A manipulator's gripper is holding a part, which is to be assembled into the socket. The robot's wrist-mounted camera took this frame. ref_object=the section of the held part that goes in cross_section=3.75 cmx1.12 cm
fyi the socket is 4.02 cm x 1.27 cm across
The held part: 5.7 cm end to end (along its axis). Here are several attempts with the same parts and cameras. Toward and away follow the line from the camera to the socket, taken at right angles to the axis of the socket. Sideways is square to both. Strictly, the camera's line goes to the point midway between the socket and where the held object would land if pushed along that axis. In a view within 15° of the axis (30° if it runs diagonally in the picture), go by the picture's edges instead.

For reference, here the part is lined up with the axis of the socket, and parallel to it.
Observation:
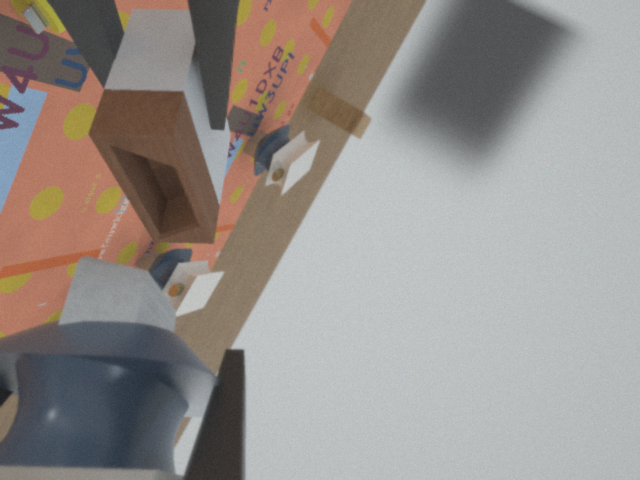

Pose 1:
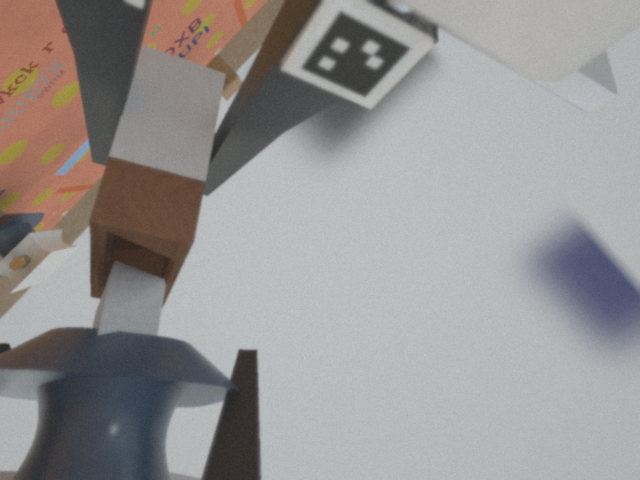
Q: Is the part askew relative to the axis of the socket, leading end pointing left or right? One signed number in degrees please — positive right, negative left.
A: -2
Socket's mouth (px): [133, 274]
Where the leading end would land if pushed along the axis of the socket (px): [133, 279]
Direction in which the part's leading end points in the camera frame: [0.02, -0.91, 0.42]
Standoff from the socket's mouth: 2.5 mm

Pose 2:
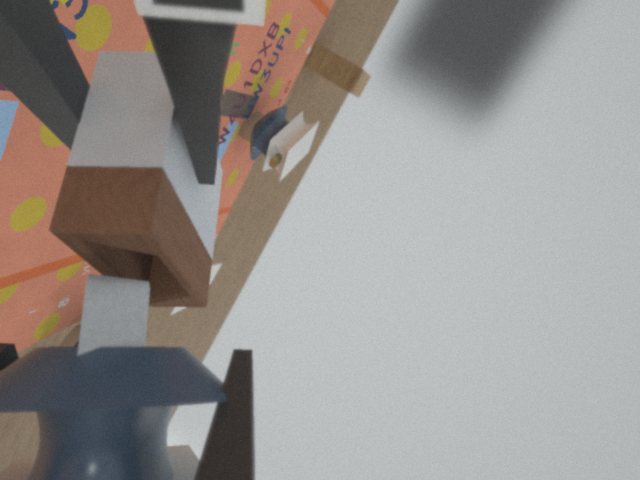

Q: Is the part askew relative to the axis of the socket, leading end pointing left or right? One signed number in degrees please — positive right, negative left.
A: -5

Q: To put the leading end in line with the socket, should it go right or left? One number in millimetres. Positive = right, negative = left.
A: +4.2
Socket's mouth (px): [143, 277]
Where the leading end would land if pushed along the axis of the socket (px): [123, 277]
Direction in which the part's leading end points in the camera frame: [-0.01, -0.97, 0.25]
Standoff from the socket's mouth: 2.5 mm

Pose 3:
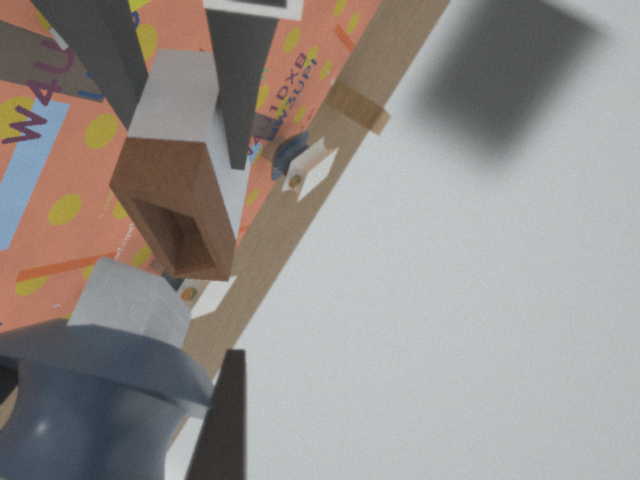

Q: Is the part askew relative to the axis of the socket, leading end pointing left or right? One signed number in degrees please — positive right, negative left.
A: +6

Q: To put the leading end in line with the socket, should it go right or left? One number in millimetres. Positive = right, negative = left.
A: +1.9
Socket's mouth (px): [178, 242]
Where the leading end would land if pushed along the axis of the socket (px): [173, 231]
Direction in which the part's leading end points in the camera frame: [0.21, -0.87, 0.44]
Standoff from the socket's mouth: 16.1 mm

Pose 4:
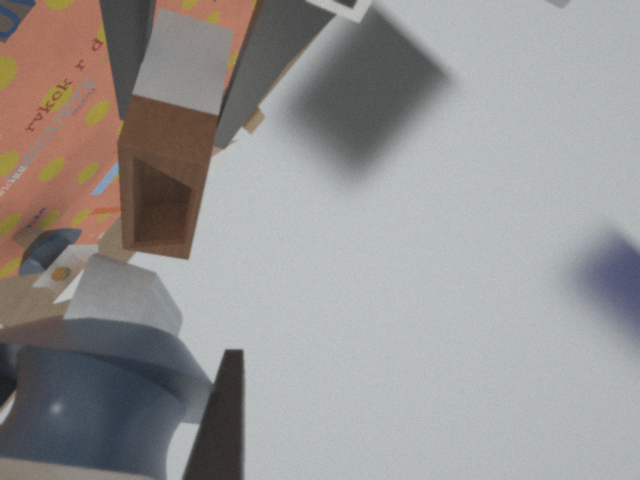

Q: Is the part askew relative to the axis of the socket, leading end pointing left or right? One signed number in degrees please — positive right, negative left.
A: +5

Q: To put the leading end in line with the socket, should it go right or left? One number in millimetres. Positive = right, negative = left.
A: -1.4
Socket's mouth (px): [159, 213]
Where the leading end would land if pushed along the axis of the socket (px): [164, 222]
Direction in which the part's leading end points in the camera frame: [0.11, -0.85, 0.52]
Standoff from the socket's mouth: 19.4 mm

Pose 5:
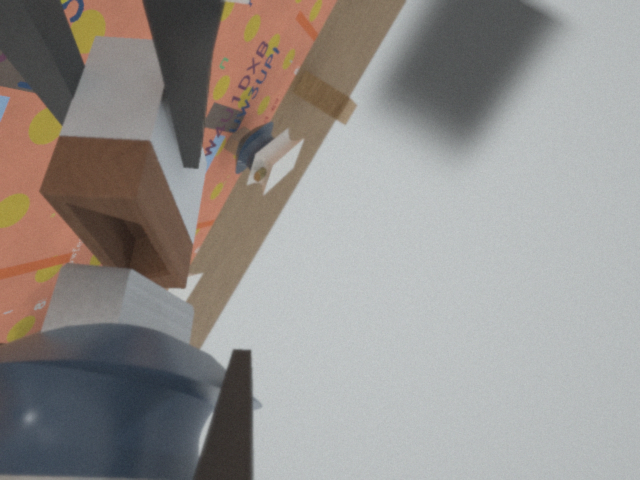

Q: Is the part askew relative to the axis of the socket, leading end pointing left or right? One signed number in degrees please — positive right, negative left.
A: 0

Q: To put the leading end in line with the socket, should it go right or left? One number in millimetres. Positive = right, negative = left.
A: -6.0
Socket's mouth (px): [126, 250]
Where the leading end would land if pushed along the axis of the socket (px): [152, 255]
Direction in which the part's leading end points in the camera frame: [0.03, -0.89, 0.46]
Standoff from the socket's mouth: 9.1 mm

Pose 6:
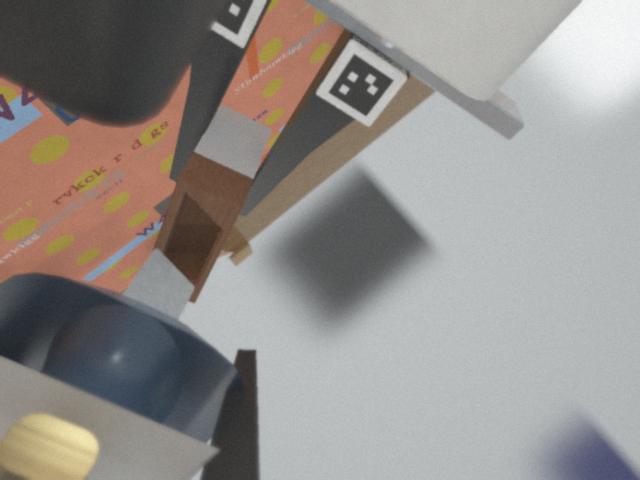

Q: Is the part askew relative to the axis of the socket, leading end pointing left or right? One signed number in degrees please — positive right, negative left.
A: +5
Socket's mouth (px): [186, 249]
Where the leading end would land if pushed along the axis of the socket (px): [194, 229]
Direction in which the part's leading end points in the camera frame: [0.18, -0.63, 0.75]
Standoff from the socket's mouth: 27.5 mm

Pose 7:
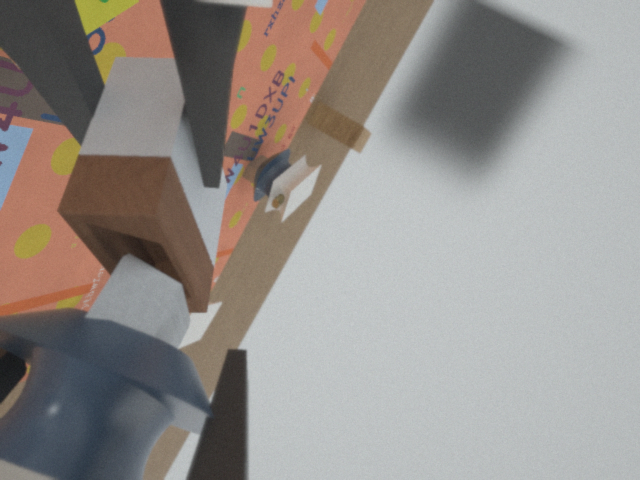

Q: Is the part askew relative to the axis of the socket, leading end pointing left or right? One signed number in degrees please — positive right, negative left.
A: +16

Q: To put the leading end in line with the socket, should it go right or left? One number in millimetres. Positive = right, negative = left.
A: -5.2
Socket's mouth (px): [146, 272]
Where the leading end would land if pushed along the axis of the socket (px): [168, 282]
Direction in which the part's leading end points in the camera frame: [0.31, -0.81, 0.50]
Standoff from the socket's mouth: 3.3 mm
